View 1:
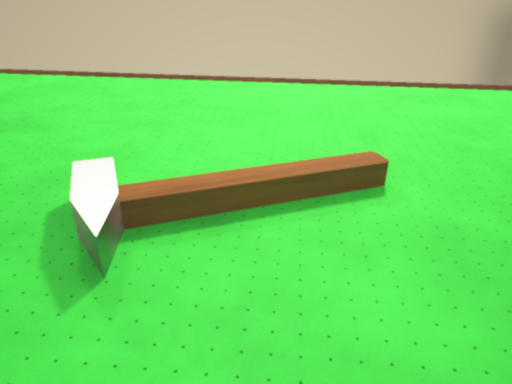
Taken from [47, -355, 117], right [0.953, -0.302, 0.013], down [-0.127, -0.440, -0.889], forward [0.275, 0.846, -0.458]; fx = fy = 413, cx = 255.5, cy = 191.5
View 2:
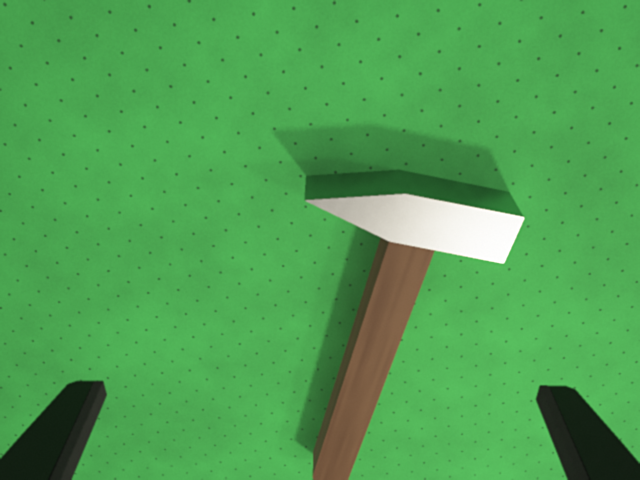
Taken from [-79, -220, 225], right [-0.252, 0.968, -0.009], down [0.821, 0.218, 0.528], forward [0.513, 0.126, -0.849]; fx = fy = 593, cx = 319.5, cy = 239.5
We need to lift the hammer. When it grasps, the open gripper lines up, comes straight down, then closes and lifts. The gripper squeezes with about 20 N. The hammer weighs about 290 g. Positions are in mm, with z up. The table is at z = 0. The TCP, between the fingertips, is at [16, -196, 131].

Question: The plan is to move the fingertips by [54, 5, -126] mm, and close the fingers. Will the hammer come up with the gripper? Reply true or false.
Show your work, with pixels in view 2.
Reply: Open fingertips: [196, 265] and [409, 268]
Their height above the table: 5 mm
Way in: a finger hits the hammer at [415, 285].
Answer: false

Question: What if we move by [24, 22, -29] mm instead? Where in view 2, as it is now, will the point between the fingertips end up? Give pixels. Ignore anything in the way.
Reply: [374, 385]

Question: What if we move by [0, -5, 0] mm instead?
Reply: [298, 384]

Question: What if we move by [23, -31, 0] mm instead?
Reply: [168, 430]

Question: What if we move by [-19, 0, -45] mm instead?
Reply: [339, 217]

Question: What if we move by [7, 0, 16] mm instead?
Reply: [311, 470]

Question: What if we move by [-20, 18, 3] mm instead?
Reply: [431, 349]

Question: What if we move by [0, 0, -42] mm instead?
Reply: [322, 278]
